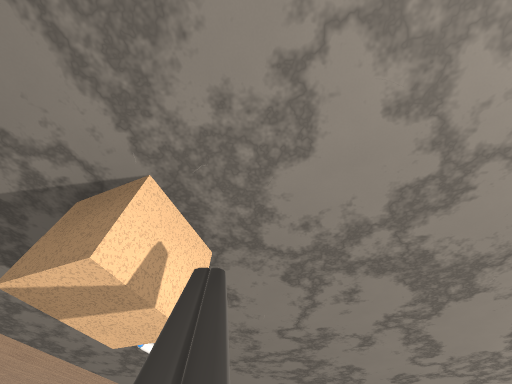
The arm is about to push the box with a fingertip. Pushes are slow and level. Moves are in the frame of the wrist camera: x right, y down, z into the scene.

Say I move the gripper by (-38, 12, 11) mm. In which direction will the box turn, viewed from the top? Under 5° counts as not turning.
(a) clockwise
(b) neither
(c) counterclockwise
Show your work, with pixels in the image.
The push goes from (210, 272) to (139, 289).
In the image, it goes mostly left.
The center of mass is at (130, 264). Projected to the push's height, it's at (113, 295).
The push's line passes through the center of mass.
Pushing left, through the center of mass, slides it with almost no turn.
Answer: b

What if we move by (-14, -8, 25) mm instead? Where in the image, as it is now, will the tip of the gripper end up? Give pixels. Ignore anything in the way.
(194, 243)
